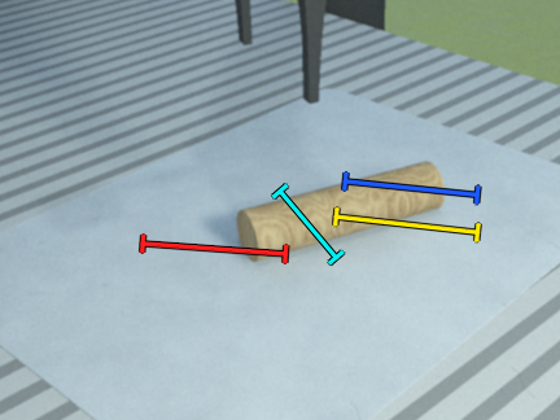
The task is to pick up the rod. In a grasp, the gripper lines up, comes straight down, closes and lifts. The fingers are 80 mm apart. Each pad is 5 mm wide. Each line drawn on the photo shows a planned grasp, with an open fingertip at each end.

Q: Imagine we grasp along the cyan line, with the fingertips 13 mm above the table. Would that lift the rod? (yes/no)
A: yes
